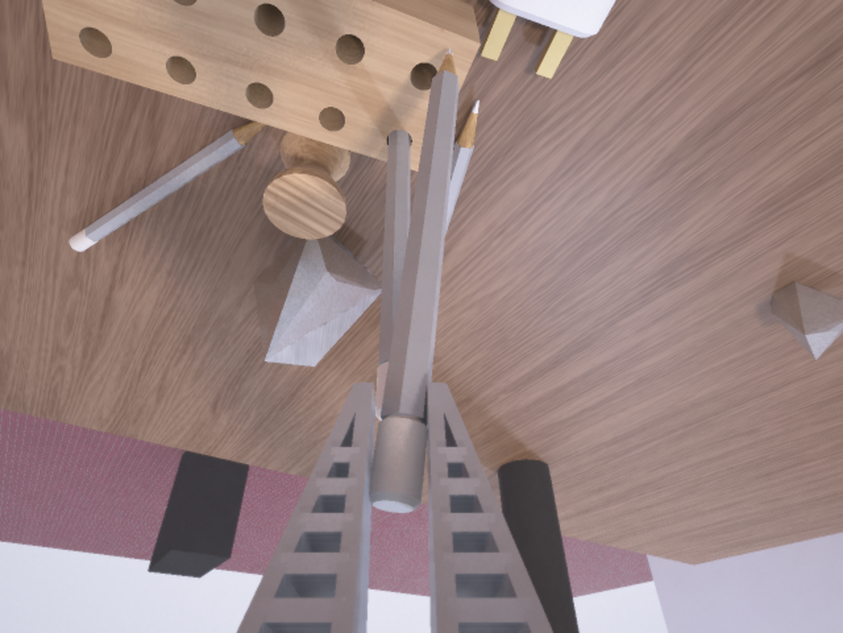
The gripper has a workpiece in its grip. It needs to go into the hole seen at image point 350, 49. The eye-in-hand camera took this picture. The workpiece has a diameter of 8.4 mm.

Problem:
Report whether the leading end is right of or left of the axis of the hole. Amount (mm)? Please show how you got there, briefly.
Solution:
Leading end at [449, 49], hole at [350, 49]
Gap along the axis ≈ 4.0 mm
Pushed straight in, it lands at [449, 44]
Its miss has a component of 99.0 px right
Scale that way ≈ 3.16 px/mm
Offset = 99.0 / 3.16 = 31.3 mm
Answer: Right, 31.3 mm
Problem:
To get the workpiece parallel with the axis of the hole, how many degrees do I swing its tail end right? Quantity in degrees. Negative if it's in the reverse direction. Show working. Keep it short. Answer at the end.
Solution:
Leading end at [449, 49]
50 mm back along its center line: [437, 150]
If it were straight, that would be at [460, 139]
The difference has a component of 21.4 px left
At about 3.99 px/mm, that's 21.4 / 3.99 = 5.4 mm
Its tail end leans asin(5.4 / 50) = 6° that way, so its leading end points right
Answer: 6
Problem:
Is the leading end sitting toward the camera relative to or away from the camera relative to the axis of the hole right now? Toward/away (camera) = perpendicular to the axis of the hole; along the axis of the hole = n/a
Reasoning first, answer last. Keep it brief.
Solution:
Leading end at [449, 49], hole at [350, 49]
Gap along the axis ≈ 4.0 mm
Pushed straight in, it lands at [449, 44]
Its miss has a component of 10.2 px toward the camera
Scale that way ≈ 3.31 px/mm
Offset = 10.2 / 3.31 = 3.1 mm
Answer: Toward
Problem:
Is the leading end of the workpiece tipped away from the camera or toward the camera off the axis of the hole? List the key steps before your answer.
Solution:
If it were straight, the workpiece would be seen about 23° from end-on
It's seen about 27° from end-on
Its tail end leans 27 - 23 = 4° away from the camera, so its leading end points toward the camera
Answer: Toward
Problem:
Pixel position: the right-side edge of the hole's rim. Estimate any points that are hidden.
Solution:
[364, 50]
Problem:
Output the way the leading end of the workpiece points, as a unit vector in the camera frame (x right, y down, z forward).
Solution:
[0.11, -0.81, 0.57]
